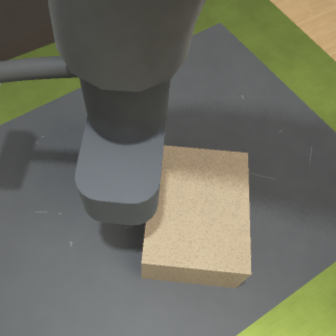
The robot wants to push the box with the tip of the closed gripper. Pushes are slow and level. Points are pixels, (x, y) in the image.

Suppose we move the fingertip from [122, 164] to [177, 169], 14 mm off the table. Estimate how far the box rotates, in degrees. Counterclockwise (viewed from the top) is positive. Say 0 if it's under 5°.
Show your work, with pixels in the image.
In the image, it goes mostly right.
The center of mass is at [194, 215]. Projected to the push's height, it's at [192, 221].
The push's line passes above the center of mass.
Pushing right, above the center of mass, turns it clockwise.
Answer: -21
